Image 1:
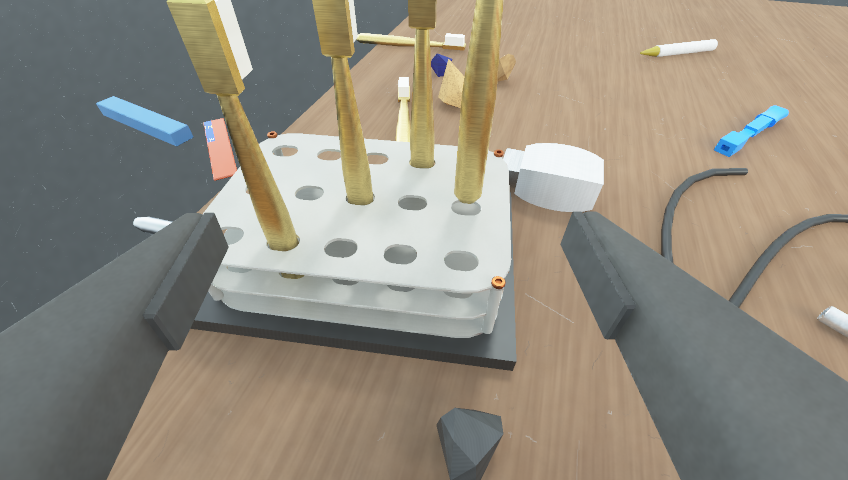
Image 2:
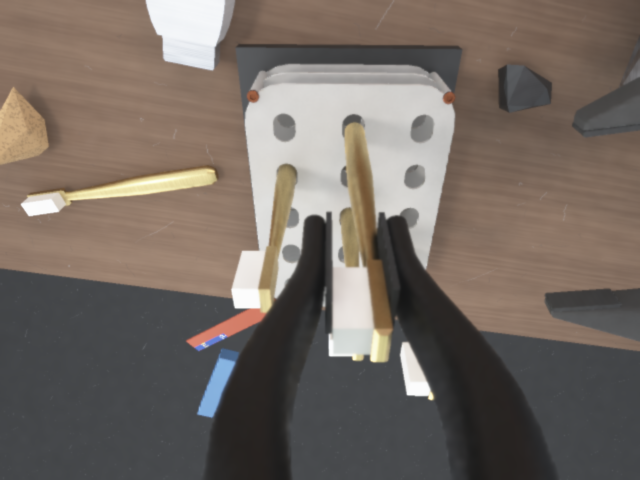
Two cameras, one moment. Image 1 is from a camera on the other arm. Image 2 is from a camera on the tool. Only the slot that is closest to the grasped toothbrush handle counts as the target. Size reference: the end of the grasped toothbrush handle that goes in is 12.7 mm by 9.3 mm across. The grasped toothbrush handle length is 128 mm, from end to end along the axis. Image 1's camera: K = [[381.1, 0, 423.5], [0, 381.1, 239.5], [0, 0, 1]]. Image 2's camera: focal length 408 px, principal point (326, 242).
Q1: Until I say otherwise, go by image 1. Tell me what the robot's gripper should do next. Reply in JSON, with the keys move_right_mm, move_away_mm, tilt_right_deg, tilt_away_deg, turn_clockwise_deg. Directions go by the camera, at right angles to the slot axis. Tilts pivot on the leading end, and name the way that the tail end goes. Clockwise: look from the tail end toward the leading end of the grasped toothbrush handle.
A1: {"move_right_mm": 0.0, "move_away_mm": 0.0, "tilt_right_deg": 0, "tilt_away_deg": 0, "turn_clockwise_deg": 0}

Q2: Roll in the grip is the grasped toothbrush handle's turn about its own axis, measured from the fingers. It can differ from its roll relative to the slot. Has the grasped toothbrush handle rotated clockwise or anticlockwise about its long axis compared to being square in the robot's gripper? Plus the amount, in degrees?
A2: 0°
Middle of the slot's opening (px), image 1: (466, 207)
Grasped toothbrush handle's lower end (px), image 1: (467, 199)
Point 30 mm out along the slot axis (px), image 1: (472, 154)
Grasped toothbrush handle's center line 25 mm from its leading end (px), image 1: (472, 154)
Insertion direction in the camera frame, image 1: [-0.01, 0.69, 0.73]
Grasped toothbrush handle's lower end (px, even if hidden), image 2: (353, 132)
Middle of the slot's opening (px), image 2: (353, 128)
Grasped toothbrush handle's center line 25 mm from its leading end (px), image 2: (356, 154)
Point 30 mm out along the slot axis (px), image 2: (356, 154)
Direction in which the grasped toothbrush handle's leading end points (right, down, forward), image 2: [0.01, -0.60, 0.80]
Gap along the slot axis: 4.9 mm
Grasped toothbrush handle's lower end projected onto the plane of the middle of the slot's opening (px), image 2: (353, 128)
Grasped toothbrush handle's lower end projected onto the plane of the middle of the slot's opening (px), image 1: (466, 207)

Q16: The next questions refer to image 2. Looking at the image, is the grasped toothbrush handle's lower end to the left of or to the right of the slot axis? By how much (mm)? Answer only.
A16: 0.0 mm
